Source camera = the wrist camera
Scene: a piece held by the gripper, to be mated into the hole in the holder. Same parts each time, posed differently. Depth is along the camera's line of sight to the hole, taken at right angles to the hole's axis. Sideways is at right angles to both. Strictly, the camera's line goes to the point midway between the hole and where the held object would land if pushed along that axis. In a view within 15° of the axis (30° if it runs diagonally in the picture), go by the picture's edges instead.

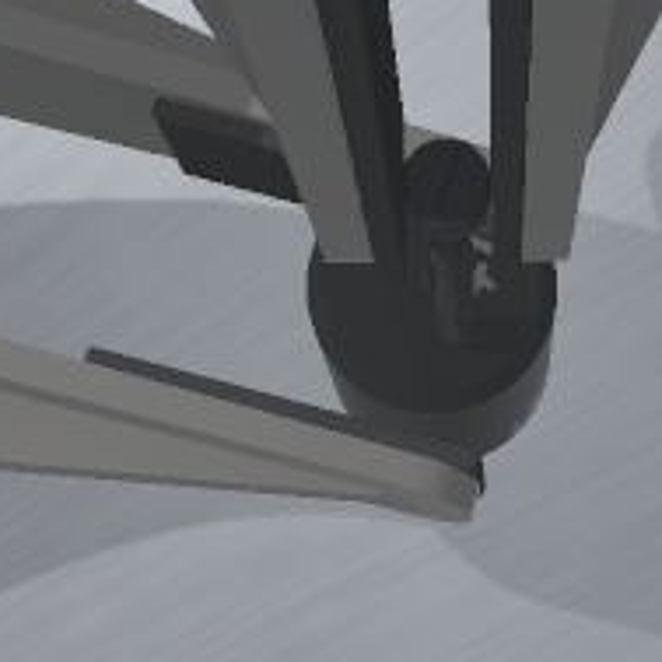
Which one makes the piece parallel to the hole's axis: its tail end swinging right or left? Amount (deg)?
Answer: Left, 0.1°
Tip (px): [457, 327]
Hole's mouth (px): [449, 278]
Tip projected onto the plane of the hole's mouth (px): [457, 330]
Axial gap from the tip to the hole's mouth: 0.6 mm

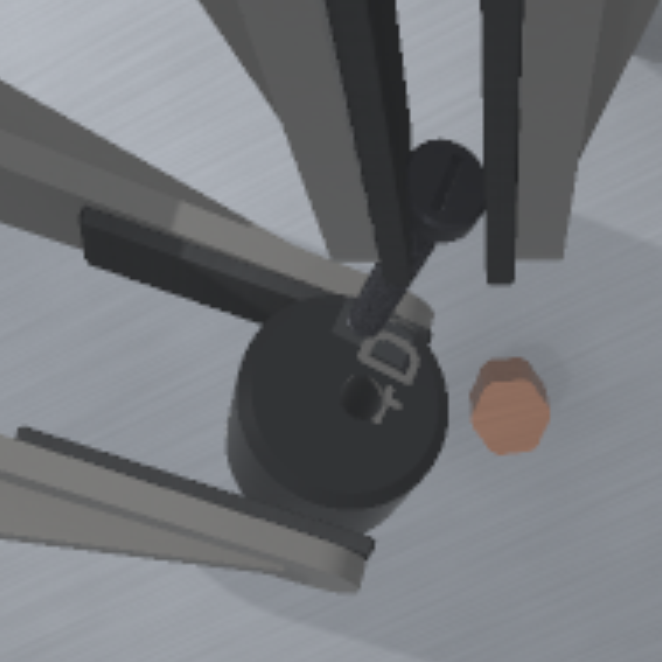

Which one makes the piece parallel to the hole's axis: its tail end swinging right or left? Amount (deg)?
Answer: Left, 1.9°
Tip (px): [365, 321]
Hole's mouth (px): [362, 397]
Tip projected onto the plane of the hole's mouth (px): [328, 397]
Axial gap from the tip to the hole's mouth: 22.1 mm

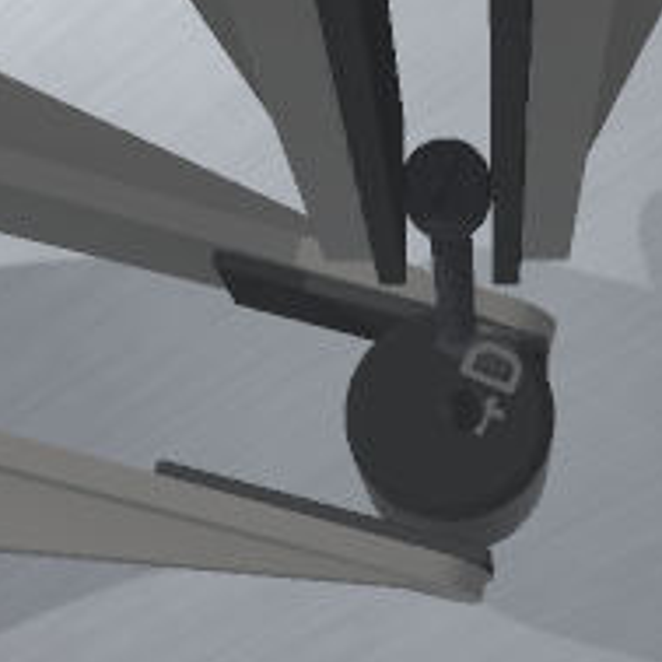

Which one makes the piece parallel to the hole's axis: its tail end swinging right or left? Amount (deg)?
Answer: 0.0°
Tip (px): [458, 328]
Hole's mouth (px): [464, 409]
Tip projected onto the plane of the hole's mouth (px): [464, 409]
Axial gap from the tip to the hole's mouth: 22.9 mm

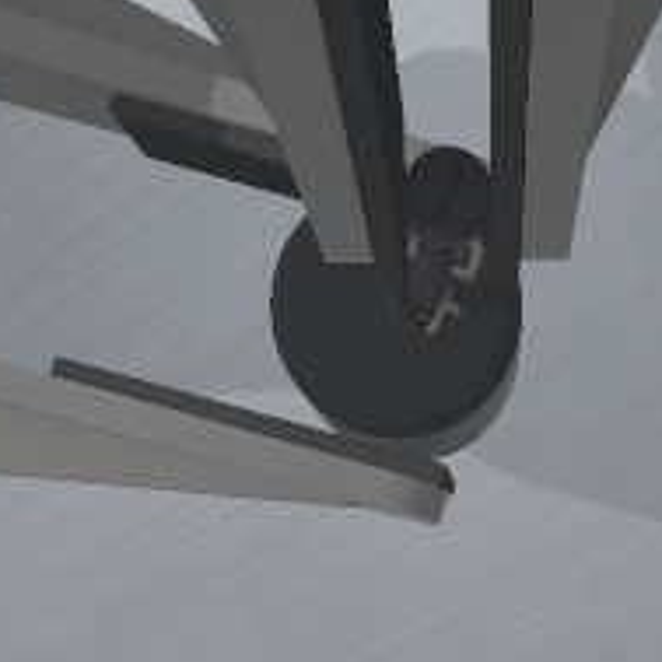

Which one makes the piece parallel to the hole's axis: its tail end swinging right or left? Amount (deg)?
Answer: Left, 5.6°
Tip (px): [428, 288]
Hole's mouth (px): [413, 302]
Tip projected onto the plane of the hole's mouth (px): [428, 289]

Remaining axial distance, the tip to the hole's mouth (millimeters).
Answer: Hard to tell from nearly end-on: roughly 0 to 8 mm. A side view would help.

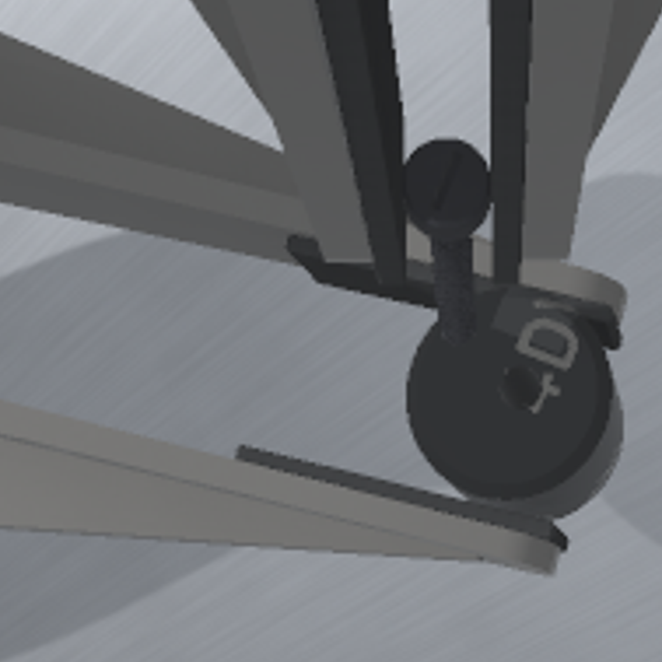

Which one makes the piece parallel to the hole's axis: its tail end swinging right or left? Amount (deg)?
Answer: Left, 9.6°
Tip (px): [458, 328]
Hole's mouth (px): [521, 388]
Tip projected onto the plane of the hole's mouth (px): [503, 397]
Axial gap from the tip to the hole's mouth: 24.2 mm

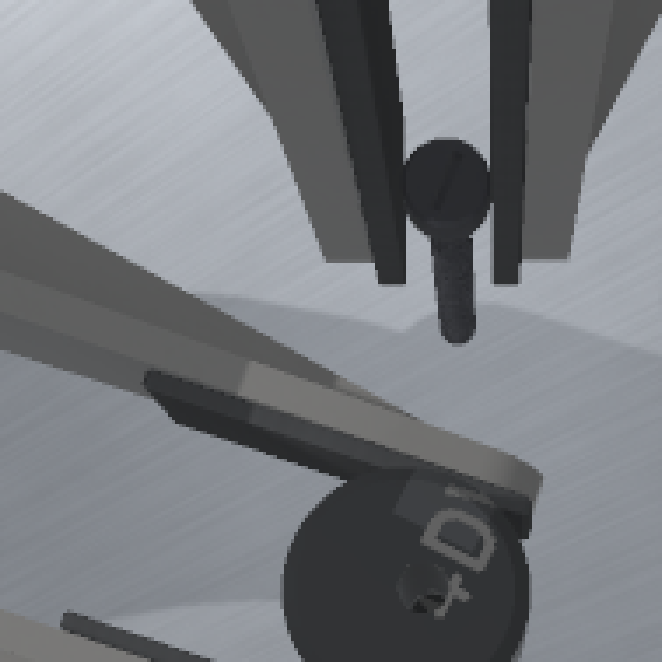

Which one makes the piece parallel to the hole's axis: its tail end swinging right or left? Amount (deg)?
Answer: 0.0°
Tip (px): [458, 328]
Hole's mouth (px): [423, 587]
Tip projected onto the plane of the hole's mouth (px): [458, 332]

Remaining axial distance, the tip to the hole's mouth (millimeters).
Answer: Hard to tell from nearly end-on: roughly 0 to 8 mm. A side view would help.

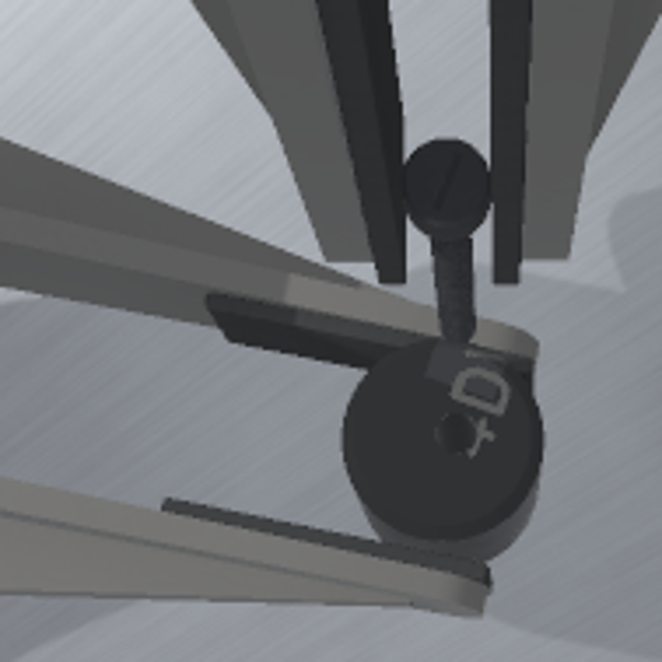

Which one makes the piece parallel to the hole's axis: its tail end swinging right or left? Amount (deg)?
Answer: 0.0°
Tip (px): [458, 328]
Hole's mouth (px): [457, 433]
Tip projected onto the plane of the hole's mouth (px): [465, 425]
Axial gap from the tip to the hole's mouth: 28.2 mm
